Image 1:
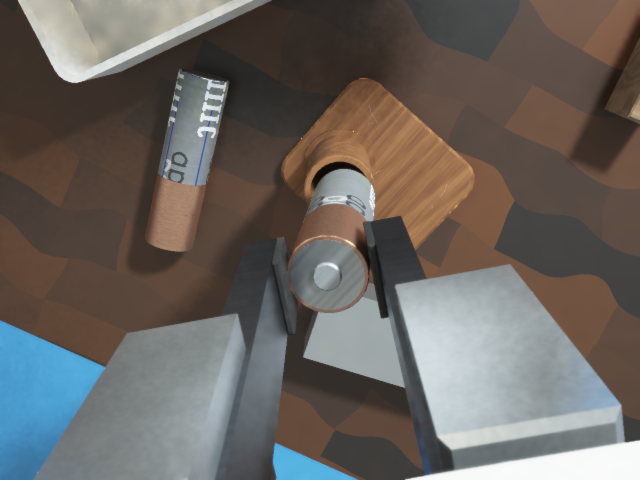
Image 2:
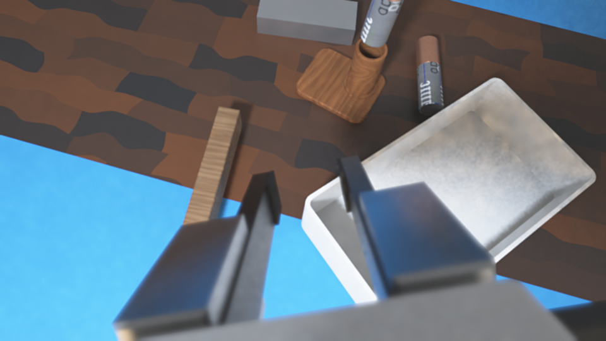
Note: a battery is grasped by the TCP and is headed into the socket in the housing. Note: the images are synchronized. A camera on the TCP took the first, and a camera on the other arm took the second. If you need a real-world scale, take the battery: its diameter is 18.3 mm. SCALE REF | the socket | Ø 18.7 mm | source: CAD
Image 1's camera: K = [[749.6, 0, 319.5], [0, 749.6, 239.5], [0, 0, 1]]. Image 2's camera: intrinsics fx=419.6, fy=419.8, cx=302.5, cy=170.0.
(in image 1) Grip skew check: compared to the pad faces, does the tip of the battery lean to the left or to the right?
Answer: Right
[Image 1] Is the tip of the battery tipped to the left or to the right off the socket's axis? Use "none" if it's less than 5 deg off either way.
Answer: none
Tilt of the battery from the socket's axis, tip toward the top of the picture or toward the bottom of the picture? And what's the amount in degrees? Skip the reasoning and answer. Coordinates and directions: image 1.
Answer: Up, 2 deg
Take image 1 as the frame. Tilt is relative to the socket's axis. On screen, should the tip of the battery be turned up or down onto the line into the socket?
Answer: down
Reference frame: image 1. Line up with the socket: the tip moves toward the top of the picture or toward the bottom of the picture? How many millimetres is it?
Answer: 0 mm
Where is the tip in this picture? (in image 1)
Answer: [344, 198]
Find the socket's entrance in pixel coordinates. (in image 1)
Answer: [339, 190]
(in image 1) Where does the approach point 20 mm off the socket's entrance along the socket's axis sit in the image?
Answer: [339, 205]
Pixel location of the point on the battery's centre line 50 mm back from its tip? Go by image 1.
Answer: [332, 253]
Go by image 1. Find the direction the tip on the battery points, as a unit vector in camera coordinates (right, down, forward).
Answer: [0.09, -0.31, 0.95]
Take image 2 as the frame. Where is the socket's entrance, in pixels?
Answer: [371, 48]
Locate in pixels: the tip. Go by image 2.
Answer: [373, 37]
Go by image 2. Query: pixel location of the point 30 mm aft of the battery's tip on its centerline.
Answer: [387, 1]
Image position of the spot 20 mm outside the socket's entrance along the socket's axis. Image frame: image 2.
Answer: [378, 27]
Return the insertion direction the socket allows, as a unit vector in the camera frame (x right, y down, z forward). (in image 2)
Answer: [-0.06, 0.39, 0.92]
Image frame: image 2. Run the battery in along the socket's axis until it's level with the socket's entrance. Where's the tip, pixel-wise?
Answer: [370, 48]
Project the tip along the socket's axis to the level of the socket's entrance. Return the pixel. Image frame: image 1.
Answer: [344, 189]
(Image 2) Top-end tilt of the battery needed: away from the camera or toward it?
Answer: The top end needs tilting 3° toward the camera.
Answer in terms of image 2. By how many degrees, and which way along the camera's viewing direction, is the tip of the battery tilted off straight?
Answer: 3° toward the camera
